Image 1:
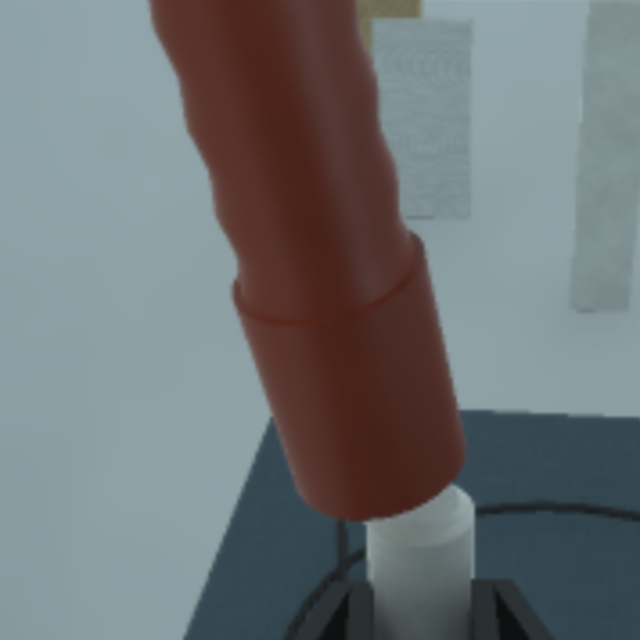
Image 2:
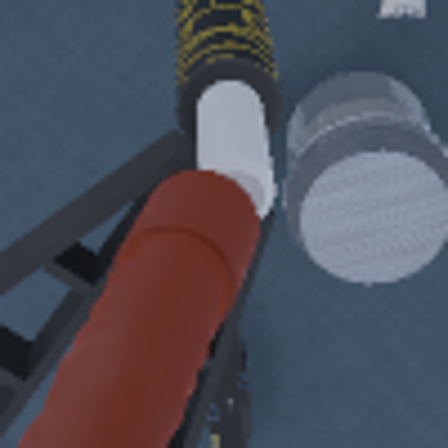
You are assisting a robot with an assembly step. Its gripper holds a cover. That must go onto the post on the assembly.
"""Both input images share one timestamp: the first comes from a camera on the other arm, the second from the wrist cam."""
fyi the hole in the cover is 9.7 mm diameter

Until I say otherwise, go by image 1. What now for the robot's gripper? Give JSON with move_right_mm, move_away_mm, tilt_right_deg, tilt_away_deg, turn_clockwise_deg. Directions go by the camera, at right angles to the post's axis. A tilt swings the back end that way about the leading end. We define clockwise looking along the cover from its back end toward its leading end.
{"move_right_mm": 3.0, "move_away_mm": 3.0, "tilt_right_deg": 10, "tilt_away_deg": 5, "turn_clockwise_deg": 0}
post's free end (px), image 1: (419, 498)
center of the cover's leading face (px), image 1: (380, 462)
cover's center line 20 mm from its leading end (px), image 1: (317, 233)
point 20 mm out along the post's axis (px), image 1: (415, 275)
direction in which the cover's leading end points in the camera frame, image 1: [0.19, 0.79, 0.58]
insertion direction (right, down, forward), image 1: [0.02, 0.86, 0.52]
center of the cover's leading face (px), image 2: (202, 223)
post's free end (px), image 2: (236, 196)
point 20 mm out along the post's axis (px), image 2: (243, 269)
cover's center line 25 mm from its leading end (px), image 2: (157, 316)
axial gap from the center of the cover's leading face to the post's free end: 5.9 mm
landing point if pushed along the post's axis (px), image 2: (201, 203)
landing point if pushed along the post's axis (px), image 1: (383, 523)
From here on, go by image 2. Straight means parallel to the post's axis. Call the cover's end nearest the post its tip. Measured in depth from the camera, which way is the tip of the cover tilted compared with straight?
Away from the camera
